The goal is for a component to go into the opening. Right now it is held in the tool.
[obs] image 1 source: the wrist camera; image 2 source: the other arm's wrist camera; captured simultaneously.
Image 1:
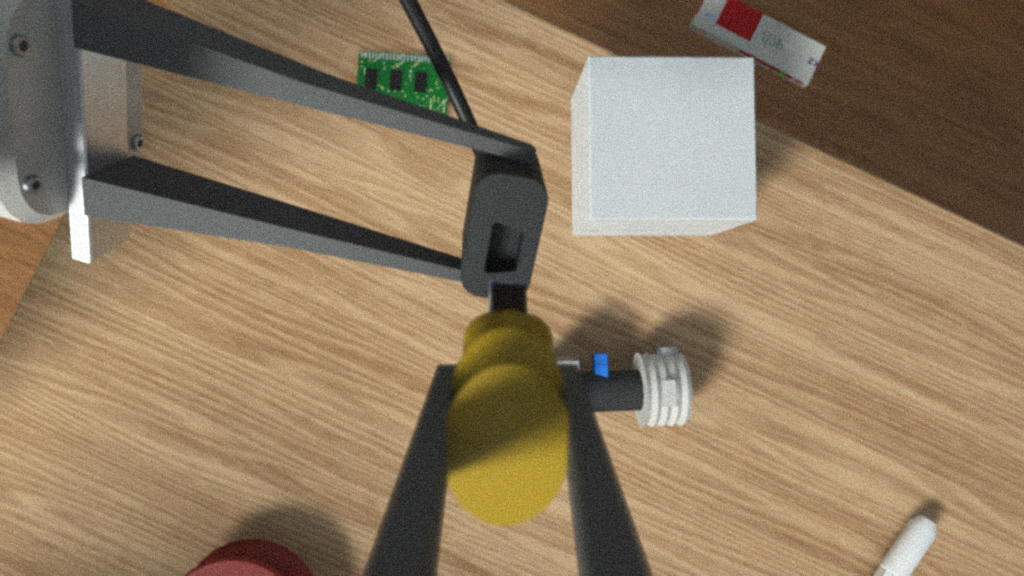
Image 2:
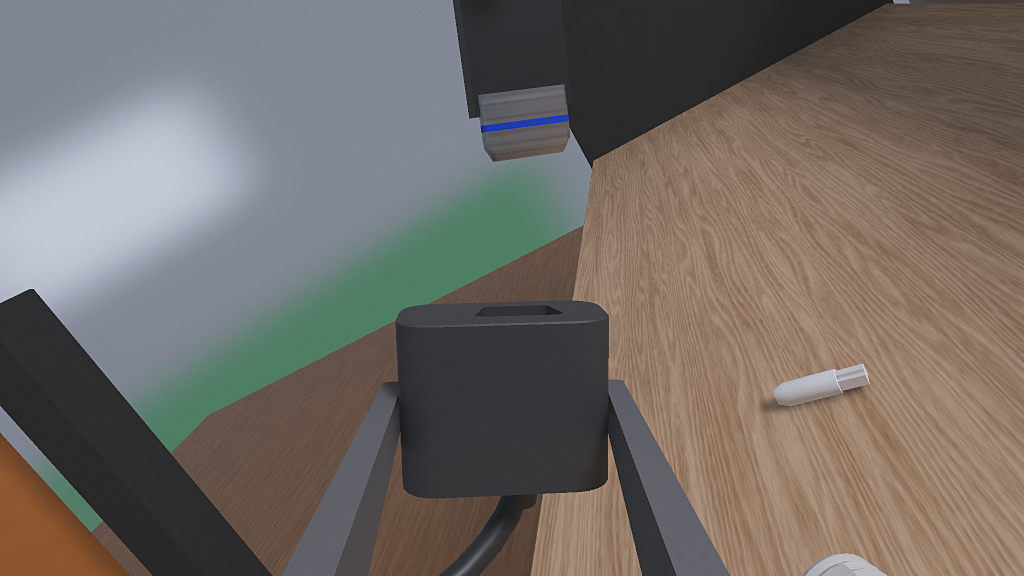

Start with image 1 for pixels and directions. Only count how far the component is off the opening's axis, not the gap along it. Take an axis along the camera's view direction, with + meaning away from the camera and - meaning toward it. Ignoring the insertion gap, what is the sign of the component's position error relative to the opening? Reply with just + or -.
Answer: +
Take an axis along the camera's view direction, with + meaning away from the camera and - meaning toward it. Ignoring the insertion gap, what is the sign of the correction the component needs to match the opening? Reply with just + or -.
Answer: -
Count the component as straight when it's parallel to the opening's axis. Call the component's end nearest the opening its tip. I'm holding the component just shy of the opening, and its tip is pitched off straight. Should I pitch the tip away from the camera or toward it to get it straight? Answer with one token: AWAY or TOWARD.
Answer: TOWARD
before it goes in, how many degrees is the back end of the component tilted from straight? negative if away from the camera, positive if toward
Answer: +7°
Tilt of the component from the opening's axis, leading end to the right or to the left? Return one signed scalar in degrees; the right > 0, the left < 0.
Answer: +2
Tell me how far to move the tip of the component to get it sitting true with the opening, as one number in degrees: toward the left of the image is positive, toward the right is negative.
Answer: 2°
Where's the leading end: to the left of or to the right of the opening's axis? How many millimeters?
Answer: left, 0.5 mm
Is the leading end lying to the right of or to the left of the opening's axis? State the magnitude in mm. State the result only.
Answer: left, 0.5 mm
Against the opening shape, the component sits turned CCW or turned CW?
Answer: CCW
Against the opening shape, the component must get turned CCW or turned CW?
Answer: CW
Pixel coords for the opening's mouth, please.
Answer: [504, 250]
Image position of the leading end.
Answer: [506, 304]
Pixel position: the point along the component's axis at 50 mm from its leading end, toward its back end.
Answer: [506, 435]
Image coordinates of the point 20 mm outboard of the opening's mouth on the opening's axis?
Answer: [507, 288]
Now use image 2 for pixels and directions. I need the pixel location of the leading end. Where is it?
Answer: [525, 156]
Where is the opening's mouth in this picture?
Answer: [517, 310]
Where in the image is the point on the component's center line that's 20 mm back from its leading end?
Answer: [508, 21]
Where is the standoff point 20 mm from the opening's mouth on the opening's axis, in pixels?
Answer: [515, 185]
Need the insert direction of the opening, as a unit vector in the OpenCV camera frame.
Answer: [0.02, 0.99, 0.16]
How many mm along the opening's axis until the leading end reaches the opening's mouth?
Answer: 24.4 mm
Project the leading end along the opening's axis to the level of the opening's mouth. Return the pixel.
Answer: [526, 310]
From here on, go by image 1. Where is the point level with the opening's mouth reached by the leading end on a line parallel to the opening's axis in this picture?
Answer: [502, 255]
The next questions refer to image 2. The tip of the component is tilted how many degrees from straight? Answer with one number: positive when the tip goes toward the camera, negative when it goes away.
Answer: -4°
